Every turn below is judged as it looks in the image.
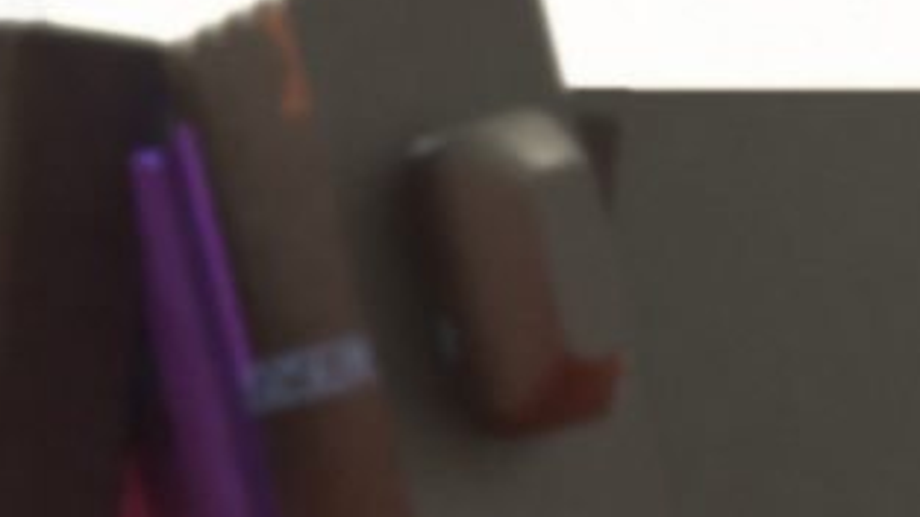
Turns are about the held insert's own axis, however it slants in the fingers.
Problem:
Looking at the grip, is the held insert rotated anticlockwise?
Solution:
Yes
